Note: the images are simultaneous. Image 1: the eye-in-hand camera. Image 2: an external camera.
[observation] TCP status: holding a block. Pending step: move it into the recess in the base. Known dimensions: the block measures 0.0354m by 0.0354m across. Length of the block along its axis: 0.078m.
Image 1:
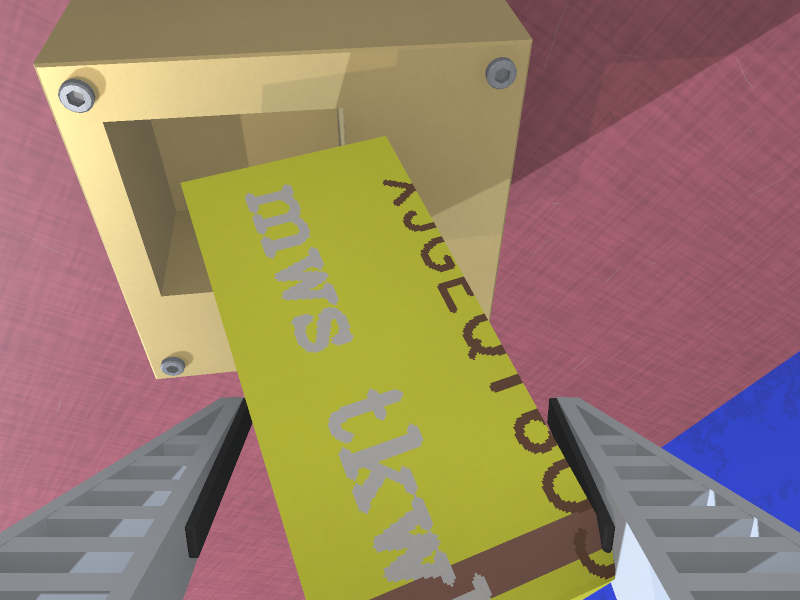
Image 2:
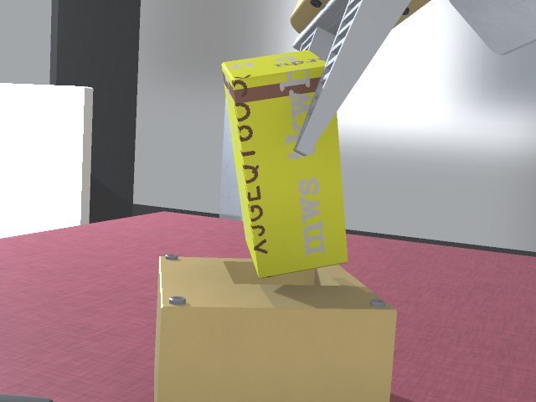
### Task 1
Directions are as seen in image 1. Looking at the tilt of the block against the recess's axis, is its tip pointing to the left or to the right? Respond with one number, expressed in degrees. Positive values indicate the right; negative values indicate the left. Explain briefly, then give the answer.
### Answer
Tip at (293, 224)
50 mm back along its center line: (390, 461)
If it were straight, that would be at (302, 447)
The difference has a component of 94.8 px to the right
At about 6.91 px/mm, that's 94.8 / 6.91 = 13.7 mm
Its rear end leans asin(13.7 / 50) = 16° that way, so its tip points to the left
Answer: -16
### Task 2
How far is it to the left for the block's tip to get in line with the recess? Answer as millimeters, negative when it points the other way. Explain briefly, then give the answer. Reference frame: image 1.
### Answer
Tip at (293, 224), recess at (243, 211)
Gap along the axis ≈ 11.1 mm
Pushed straight in, it lands at (292, 190)
Its miss has a component of 48.1 px to the right
Scale that way ≈ 5.01 px/mm
Offset = 48.1 / 5.01 = 9.6 mm
Answer: 9.6
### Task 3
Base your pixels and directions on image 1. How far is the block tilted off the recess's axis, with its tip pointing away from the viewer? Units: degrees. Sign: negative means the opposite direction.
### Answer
-11
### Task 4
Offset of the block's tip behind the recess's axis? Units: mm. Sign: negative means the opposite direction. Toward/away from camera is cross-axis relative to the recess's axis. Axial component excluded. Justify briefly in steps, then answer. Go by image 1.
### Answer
Image 1: tip at (293, 224), recess at (243, 211)
Image 2: tip at (294, 252), recess at (278, 272)
Let g be the gap along the axis, d the offset away from image 1's camera, and s the offset to the right in image 1
s ≈ 9.6 mm
In image 1 it looks 1.7 mm out along the axis: 0.59 g + 0.81 d - 0.05 s = 1.7
In image 2 it looks 8.9 mm out along the axis: 0.98 g - 0.01 d - 0.21 s = 8.9
Solving: g = 11.1 mm, d = -5.4 mm
Answer: -5.4
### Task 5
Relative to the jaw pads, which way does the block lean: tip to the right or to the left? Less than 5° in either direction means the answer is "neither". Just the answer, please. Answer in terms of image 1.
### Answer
Left
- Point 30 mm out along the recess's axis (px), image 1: (238, 314)
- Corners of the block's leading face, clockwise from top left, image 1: (185, 181), (379, 137), (373, 255), (219, 298)
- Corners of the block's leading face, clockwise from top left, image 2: (248, 242), (323, 228), (345, 262), (260, 278)
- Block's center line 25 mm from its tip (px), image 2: (288, 196)
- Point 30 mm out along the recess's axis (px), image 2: (282, 202)
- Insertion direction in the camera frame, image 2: [-0.06, 0.99, 0.11]
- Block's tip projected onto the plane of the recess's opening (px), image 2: (292, 278)
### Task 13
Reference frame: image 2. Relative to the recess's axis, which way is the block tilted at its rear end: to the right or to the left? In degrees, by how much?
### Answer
9° left
